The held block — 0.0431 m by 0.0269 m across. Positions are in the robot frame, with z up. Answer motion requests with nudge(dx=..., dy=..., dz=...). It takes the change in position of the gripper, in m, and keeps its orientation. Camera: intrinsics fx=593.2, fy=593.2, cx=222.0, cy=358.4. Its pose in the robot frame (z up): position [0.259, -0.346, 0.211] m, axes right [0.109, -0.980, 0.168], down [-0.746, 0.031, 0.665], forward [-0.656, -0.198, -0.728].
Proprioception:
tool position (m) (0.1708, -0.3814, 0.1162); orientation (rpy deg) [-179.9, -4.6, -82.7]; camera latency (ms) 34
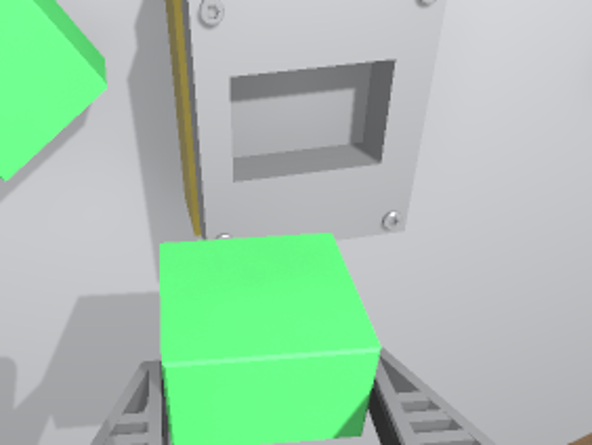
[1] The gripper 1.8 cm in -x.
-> nudge(dx=-0.0180, dy=0.0000, dz=0.0000)
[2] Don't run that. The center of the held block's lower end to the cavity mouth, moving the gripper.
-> nudge(dx=0.0283, dy=-0.0229, dz=-0.0375)
